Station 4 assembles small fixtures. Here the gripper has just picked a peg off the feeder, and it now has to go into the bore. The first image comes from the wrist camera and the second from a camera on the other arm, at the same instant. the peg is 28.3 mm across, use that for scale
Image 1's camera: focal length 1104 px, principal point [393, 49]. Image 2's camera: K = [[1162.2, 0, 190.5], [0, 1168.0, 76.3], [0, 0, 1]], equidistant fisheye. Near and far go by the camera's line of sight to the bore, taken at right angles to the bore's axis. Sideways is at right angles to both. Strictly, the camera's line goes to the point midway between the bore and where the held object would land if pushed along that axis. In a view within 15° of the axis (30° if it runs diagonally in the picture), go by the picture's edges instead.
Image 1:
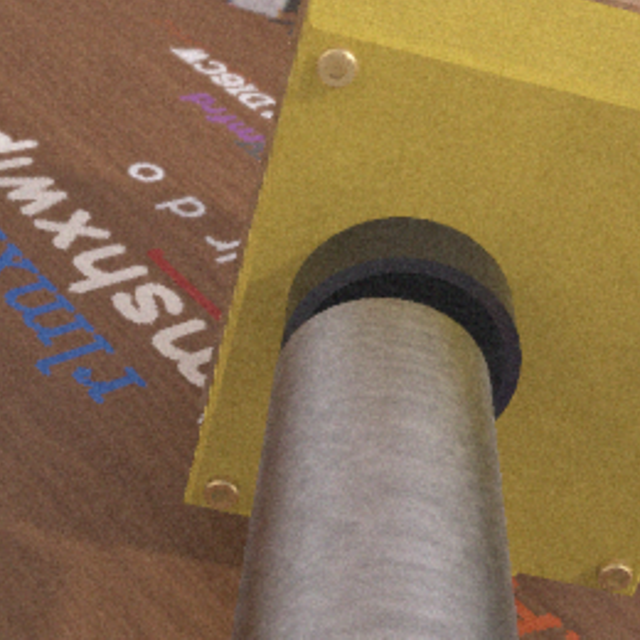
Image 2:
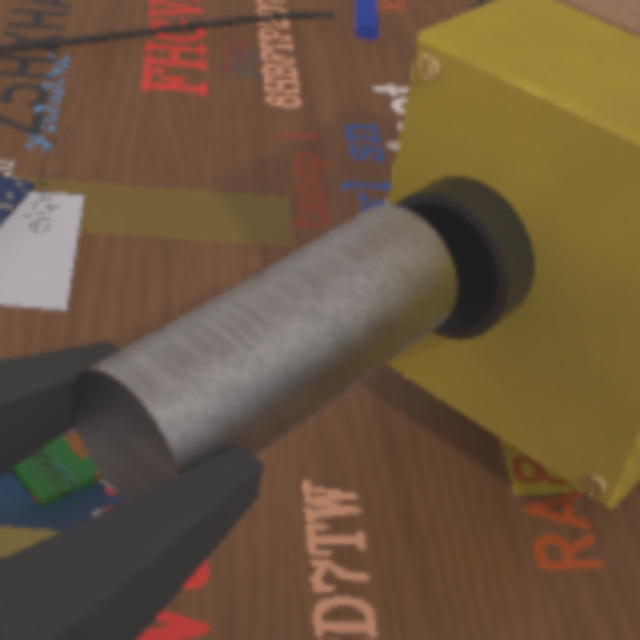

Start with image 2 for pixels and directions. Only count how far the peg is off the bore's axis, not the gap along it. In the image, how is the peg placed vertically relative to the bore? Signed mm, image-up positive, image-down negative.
+4.4 mm
